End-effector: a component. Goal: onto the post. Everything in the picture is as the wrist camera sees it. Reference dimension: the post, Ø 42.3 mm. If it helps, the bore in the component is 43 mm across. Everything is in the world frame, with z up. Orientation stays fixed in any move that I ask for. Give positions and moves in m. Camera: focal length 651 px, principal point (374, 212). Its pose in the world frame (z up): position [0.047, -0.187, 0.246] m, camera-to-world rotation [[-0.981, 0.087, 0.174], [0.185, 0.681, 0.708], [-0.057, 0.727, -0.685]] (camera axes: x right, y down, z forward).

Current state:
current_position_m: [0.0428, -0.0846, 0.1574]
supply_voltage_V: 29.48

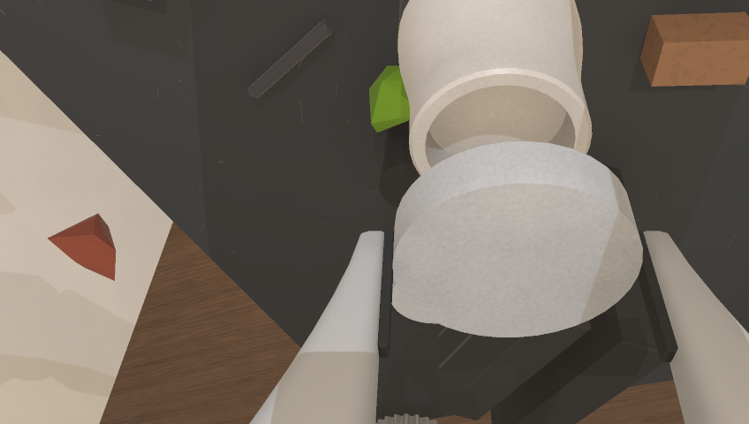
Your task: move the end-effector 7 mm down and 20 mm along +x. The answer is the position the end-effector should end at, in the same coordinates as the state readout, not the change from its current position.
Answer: [0.0628, -0.0846, 0.1504]
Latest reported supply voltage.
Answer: 29.48 V
